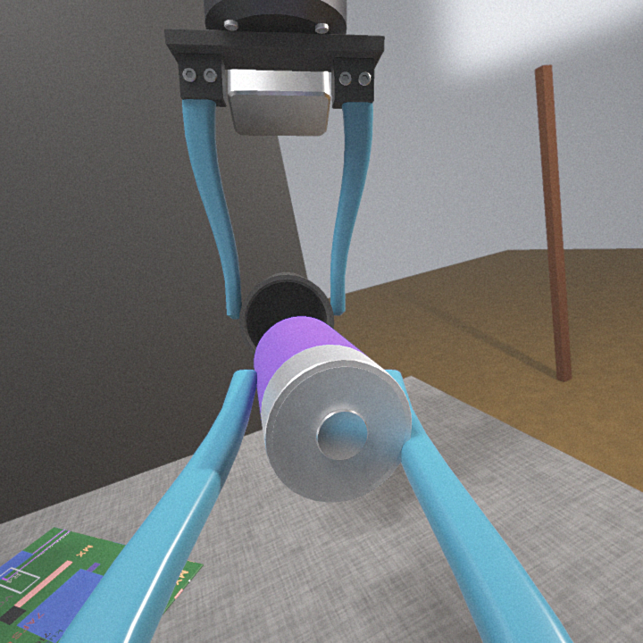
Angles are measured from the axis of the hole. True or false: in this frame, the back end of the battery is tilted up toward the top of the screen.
False

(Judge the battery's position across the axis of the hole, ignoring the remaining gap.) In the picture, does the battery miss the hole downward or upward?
It misses downward in the picture.

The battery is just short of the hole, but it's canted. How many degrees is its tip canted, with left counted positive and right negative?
+6°

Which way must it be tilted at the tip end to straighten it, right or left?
right

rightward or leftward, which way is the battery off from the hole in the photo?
rightward

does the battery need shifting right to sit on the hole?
no

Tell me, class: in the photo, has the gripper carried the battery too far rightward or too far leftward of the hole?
It has carried it too far rightward.
